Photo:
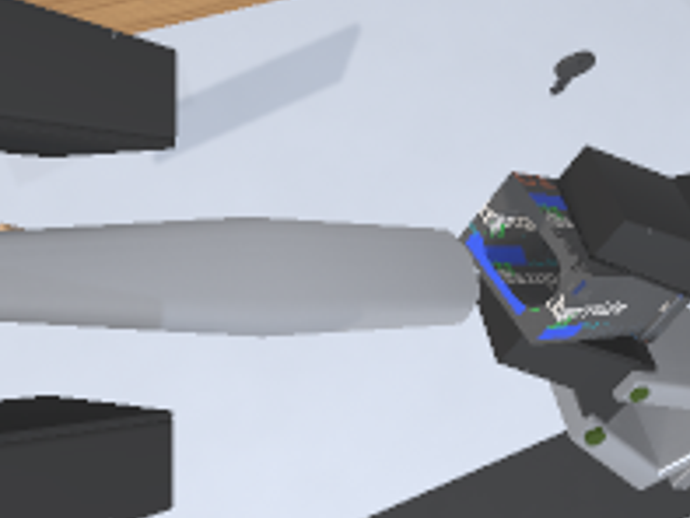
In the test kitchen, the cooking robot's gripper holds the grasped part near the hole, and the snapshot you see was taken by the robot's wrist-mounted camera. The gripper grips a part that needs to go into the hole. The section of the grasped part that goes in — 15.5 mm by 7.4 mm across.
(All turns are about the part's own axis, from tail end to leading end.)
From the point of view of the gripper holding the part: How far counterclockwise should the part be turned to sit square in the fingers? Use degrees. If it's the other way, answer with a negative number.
-20

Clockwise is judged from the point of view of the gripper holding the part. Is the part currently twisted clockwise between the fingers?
no
